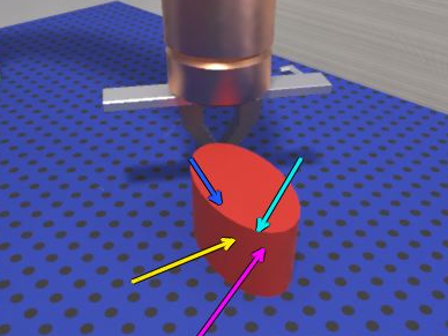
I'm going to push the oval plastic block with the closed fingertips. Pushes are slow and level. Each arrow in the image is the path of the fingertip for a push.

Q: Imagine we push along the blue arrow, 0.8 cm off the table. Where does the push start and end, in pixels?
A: From (191, 159) to (219, 202)

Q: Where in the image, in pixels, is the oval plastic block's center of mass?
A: (241, 215)

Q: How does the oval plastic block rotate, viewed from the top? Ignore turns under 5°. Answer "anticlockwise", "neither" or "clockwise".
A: neither
